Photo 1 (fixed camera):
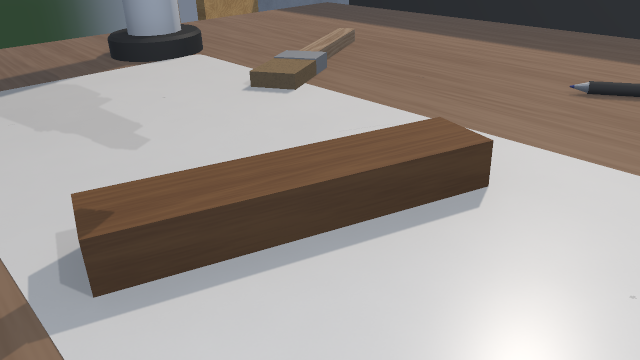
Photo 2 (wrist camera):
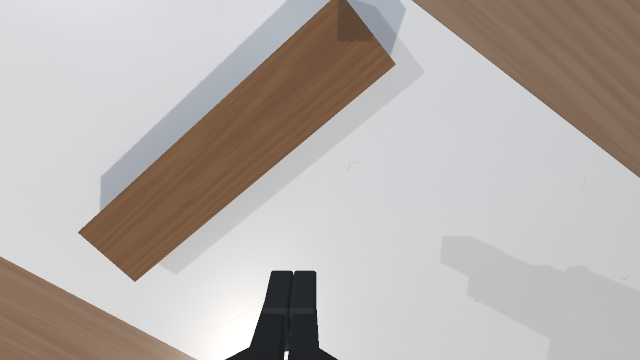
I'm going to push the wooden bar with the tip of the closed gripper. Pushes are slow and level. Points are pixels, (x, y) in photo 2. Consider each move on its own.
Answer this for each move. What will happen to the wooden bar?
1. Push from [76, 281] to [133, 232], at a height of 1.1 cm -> It slides along with almost no turn.
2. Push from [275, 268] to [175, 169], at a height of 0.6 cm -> It slides, and turns clockwise by about 25° (seen from above).
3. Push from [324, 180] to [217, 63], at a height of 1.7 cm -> It slides, and turns counterclockwise by about 35° (seen from above).
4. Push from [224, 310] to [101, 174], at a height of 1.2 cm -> It slides, and turns clockwise by about 30° (seen from above).
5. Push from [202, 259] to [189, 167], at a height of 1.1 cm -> It slides, and turns clockwise by about 20° (seen from above).
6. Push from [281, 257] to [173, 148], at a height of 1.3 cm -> It slides, and turns clockwise by about 30° (seen from above).
